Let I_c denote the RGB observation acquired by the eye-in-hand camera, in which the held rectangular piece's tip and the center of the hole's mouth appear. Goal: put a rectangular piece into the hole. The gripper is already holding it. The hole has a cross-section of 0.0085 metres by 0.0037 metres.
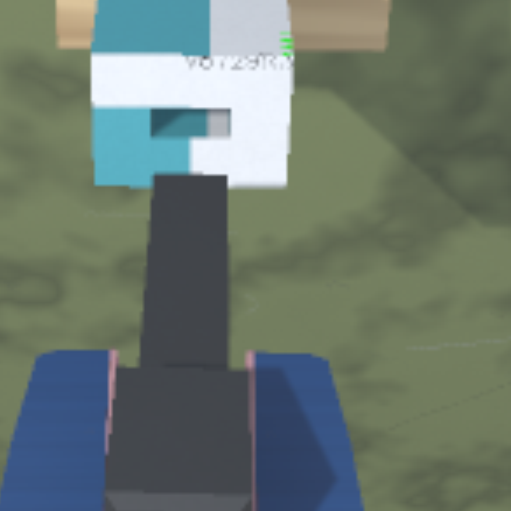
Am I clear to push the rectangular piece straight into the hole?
Yes. It's lined up and straight, so push it straight in.
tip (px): [190, 183]
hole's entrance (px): [190, 123]
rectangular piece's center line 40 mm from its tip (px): [181, 448]
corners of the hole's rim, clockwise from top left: [151, 107], [231, 108], [230, 138], [151, 137]
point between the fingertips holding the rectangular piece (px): [181, 359]
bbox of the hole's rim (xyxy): [151, 107, 231, 138]
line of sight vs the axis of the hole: 30°
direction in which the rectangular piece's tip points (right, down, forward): [0.04, -0.56, 0.83]
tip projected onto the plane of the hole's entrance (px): [190, 122]
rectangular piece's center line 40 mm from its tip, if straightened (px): [189, 459]
